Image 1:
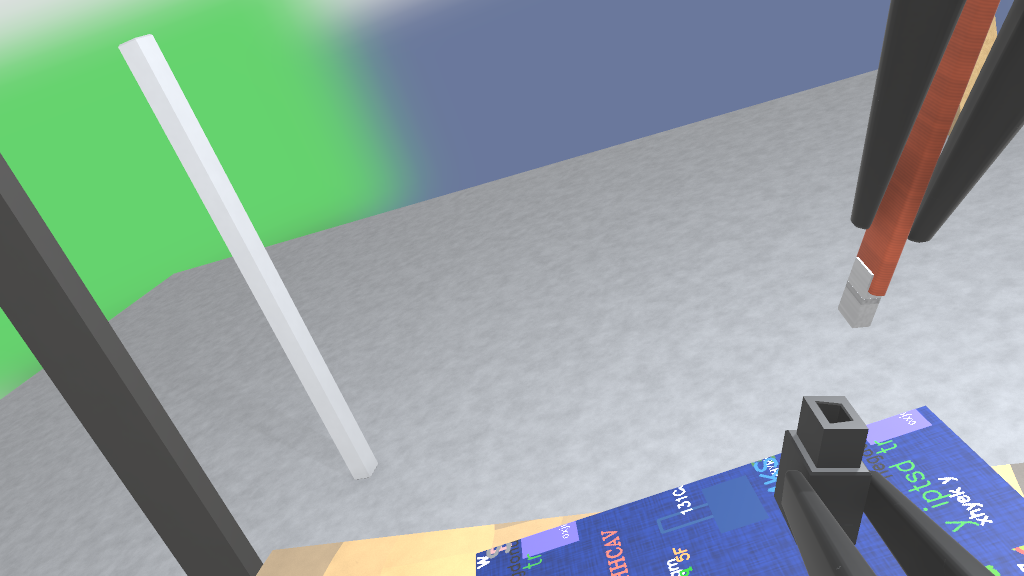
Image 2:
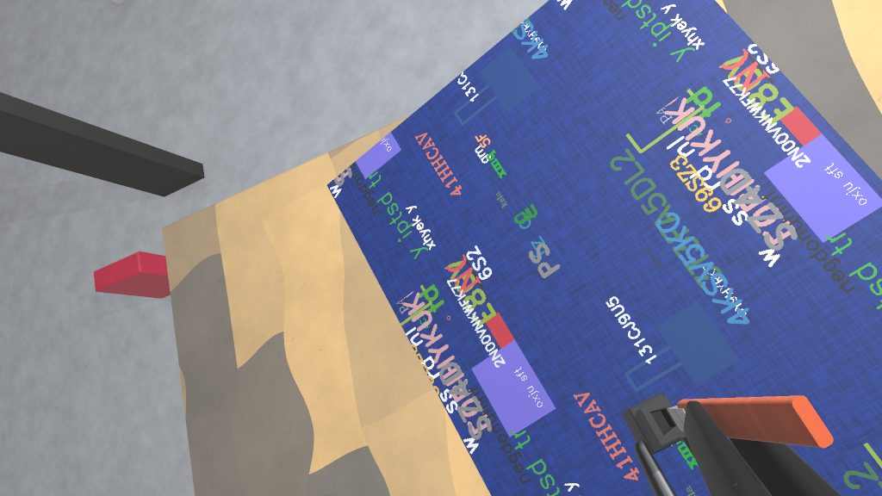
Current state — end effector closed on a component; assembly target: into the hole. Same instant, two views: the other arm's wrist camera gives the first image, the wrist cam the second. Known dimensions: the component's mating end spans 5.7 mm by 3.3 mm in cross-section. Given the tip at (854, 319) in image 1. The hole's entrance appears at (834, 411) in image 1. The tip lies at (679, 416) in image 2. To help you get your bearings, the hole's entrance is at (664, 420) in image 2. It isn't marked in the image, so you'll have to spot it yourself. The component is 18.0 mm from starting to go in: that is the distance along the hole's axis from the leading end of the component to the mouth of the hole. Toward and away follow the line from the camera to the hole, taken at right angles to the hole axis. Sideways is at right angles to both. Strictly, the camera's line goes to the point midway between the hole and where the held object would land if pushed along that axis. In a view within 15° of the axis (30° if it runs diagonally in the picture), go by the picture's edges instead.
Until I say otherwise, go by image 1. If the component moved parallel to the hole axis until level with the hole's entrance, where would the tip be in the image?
(835, 412)

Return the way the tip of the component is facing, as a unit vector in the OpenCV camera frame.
[-0.08, 0.85, 0.52]

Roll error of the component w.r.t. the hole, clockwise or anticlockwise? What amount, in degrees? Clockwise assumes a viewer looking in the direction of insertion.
Anticlockwise, 3 degrees

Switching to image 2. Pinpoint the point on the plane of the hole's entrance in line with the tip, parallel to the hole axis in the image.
(664, 421)

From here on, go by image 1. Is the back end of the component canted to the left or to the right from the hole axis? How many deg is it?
Right, 7 degrees

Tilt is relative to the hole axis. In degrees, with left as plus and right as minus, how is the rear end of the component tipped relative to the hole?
-7°

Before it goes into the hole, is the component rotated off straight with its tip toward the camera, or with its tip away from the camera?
It's rotated with its tip away from the camera.

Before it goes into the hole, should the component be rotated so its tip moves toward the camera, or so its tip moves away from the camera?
It should be rotated so its tip moves toward the camera.

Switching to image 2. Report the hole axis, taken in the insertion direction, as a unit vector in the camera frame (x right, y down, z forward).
[0.12, 0.31, 0.94]

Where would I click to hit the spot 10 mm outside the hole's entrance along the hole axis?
(671, 418)

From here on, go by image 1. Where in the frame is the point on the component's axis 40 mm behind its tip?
(945, 74)

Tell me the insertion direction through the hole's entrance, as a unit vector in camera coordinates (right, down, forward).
[0.00, 0.91, 0.41]

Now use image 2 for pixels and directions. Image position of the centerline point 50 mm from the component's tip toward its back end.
(790, 420)
